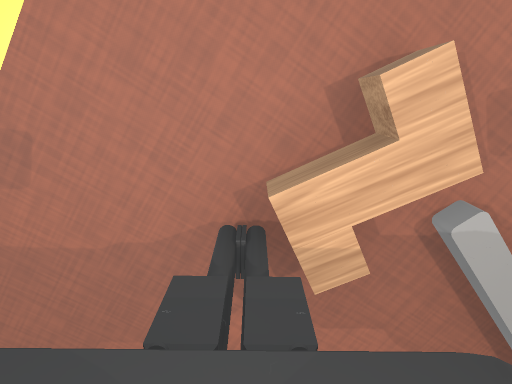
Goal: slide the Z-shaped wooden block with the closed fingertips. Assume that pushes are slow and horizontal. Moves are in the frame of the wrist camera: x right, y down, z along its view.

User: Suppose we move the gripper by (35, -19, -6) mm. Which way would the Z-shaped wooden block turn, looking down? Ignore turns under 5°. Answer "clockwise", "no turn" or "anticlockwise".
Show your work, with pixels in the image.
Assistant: The push goes from (242, 242) to (310, 207).
In the image, it goes mostly right.
The center of mass is at (364, 177).
The push's line passes through the center of mass.
Pushing right, through the center of mass, slides it with almost no turn.
Answer: no turn

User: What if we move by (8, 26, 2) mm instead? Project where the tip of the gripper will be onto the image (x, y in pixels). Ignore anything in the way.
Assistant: (256, 289)
